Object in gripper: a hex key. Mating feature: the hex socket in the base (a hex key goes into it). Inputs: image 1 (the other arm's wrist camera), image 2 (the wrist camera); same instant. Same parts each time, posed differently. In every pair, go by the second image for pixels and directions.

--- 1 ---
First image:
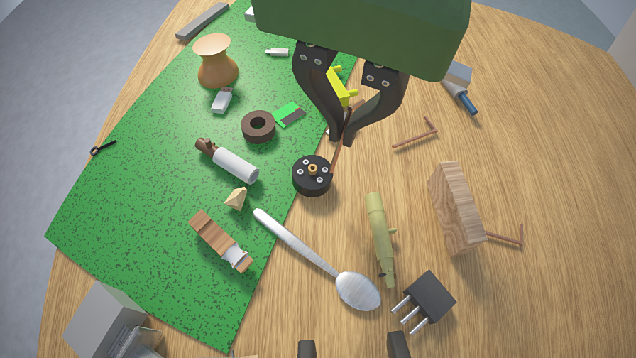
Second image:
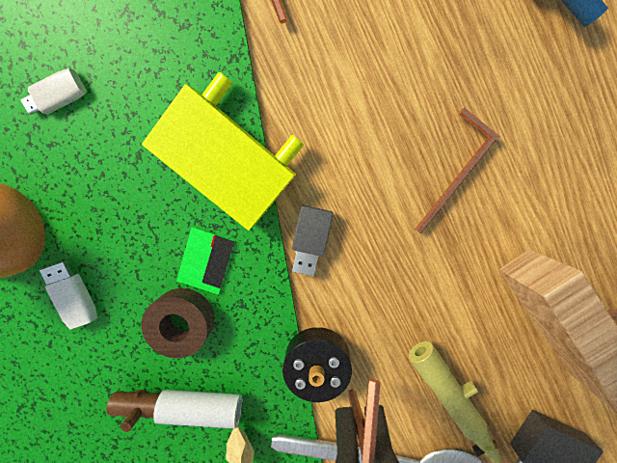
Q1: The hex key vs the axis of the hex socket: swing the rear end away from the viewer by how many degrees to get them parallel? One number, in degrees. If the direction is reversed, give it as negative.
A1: 21

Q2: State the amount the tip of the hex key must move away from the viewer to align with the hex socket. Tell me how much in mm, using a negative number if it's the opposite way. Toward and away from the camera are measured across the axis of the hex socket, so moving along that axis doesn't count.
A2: -2
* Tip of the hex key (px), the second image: (351, 393)
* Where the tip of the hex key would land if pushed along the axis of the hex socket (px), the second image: (350, 381)
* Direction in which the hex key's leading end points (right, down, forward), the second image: [0.01, 0.20, 0.98]

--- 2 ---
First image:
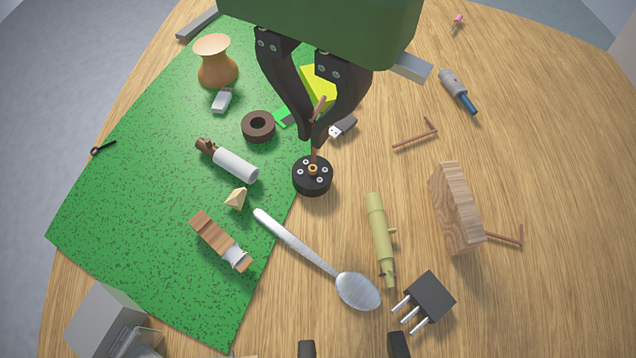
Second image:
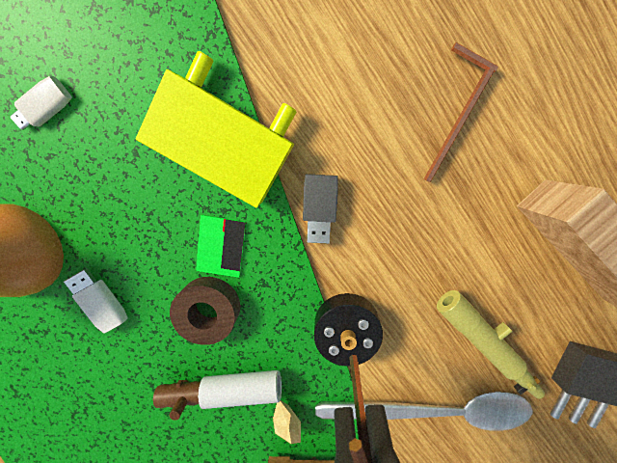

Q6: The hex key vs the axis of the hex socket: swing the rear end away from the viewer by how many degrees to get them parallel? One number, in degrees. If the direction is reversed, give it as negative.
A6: -5

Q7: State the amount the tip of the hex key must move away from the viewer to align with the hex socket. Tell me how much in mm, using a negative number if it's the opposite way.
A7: -1
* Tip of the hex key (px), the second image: (353, 357)
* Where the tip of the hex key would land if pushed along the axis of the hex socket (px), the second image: (351, 344)
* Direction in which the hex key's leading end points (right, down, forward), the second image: [0.01, -0.31, 0.95]
